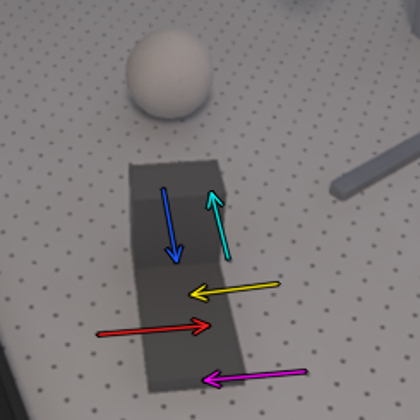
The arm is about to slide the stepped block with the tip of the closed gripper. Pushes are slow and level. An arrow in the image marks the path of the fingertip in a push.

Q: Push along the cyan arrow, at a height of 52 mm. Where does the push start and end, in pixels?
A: From (228, 258) to (211, 193)

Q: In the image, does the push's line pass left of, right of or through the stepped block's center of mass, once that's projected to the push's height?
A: Right of it

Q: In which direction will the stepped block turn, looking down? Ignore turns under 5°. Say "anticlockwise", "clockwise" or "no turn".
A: anticlockwise
